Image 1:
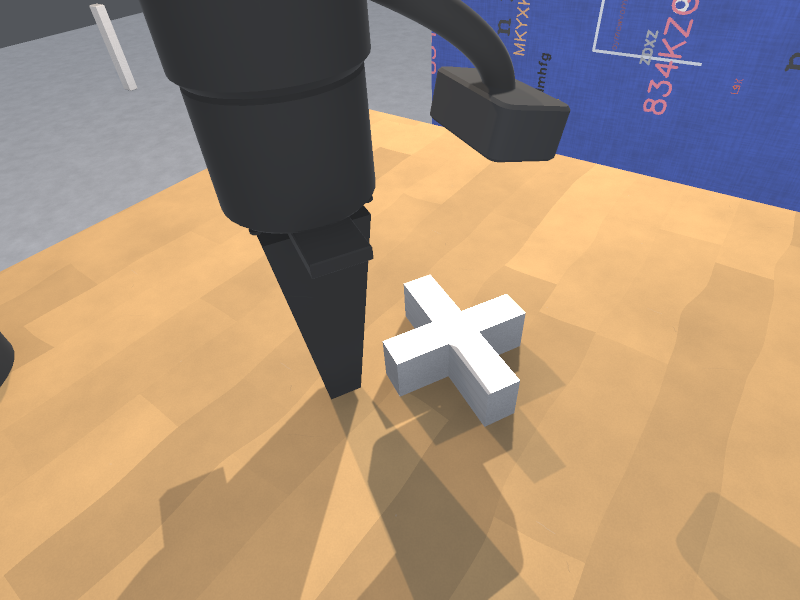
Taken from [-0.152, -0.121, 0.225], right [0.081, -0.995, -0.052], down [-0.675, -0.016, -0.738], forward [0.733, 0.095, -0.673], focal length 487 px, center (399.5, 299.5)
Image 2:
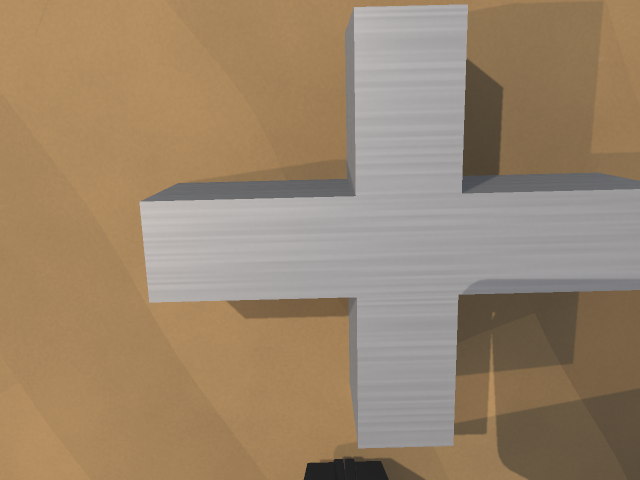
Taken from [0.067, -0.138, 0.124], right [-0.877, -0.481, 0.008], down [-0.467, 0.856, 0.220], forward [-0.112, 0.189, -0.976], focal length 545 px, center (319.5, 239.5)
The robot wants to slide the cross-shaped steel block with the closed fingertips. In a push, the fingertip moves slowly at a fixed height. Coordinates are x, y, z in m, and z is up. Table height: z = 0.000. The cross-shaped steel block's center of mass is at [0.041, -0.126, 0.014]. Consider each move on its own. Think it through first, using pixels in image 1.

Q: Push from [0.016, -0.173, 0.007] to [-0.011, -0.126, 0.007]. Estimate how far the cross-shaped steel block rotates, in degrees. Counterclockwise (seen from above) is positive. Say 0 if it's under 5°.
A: Center of mass: [454, 343]
Path: [541, 389] to [454, 429]
Looking along the push, its line passes 0.045 m left of the center of mass.
Pushing on the left turns it clockwise.
Answer: -43

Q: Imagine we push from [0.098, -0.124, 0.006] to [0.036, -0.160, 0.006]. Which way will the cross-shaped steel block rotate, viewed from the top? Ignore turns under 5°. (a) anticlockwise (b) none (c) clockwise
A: Center of mass: [454, 343]
Path: [452, 290] to [514, 362]
Looking along the push, its line passes 0.027 m left of the center of mass.
Pushing on the left turns it clockwise.
Answer: c

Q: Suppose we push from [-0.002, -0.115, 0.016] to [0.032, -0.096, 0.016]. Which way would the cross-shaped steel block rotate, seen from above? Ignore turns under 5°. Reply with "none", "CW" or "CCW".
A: Center of mass: [454, 343]
Path: [433, 402] to [401, 353]
Looking along the push, its line passes 0.031 m left of the center of mass.
Pushing on the left turns it clockwise.
Answer: CW
